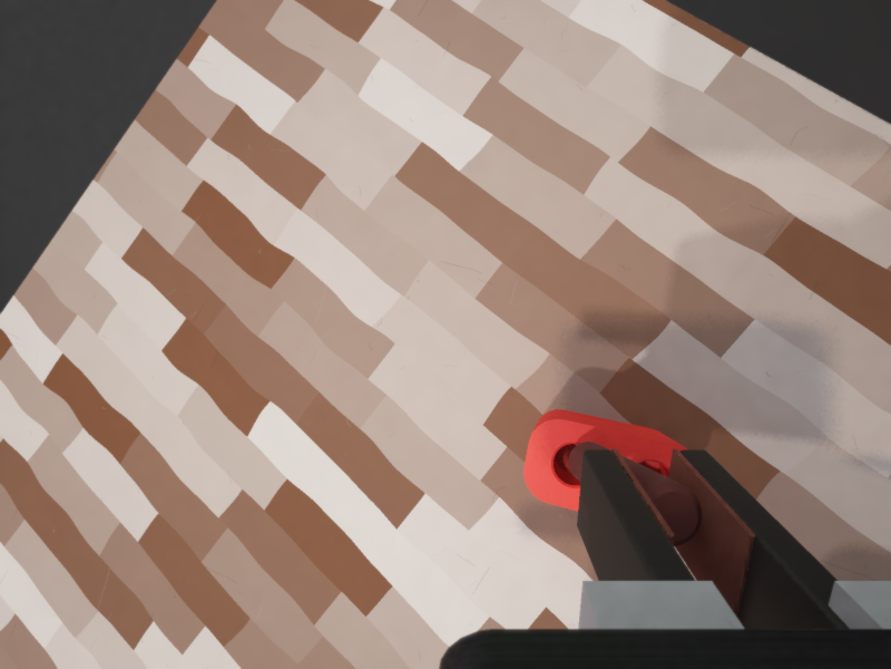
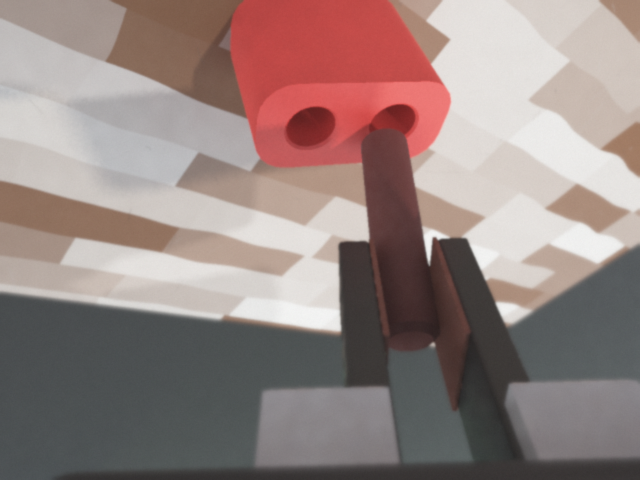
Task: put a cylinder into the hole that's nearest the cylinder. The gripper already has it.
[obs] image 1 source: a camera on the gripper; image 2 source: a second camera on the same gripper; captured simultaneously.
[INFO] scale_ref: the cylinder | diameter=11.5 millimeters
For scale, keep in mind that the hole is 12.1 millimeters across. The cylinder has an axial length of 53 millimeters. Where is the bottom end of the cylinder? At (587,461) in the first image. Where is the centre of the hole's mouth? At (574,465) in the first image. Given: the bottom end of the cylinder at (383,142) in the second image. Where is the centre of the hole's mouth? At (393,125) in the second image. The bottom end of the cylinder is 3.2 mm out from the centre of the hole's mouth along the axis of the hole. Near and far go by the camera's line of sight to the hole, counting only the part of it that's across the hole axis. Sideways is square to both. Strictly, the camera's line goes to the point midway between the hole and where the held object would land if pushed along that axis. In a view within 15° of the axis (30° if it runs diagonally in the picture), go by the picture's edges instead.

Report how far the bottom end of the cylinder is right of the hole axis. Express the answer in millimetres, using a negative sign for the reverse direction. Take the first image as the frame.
3.5
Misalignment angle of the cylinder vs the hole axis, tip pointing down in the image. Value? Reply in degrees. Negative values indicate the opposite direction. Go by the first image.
0
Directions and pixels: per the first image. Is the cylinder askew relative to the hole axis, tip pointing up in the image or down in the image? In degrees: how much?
0°
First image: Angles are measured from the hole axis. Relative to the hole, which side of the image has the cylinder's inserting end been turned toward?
Left
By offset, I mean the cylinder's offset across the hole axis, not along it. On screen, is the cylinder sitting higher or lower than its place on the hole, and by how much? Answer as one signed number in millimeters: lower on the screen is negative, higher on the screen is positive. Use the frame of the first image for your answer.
+1.8 mm
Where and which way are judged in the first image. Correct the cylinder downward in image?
Yes
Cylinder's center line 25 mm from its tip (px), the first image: (618,480)
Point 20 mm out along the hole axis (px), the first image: (576,479)
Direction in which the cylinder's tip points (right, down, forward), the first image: [0.00, 0.07, 1.00]
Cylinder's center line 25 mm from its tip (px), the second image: (394,221)
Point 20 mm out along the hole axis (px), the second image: (422,183)
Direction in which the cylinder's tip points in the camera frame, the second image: [-0.02, -0.80, 0.60]
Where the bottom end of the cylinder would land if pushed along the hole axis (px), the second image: (379,133)
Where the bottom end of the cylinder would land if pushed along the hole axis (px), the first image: (586,459)
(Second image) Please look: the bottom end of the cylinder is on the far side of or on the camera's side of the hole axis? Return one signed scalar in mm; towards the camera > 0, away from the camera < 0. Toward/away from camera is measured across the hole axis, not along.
-0.3
